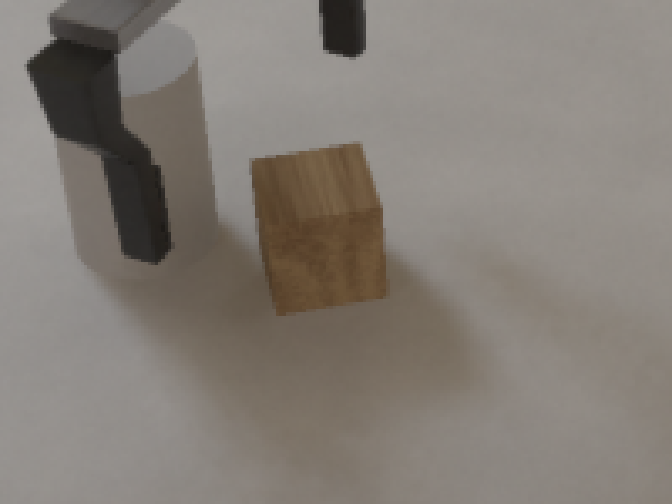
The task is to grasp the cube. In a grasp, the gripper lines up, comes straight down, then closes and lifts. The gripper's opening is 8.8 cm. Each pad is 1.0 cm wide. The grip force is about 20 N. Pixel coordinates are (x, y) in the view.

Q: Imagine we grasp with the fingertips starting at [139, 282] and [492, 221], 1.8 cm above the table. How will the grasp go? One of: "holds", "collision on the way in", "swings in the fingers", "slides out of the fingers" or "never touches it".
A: holds
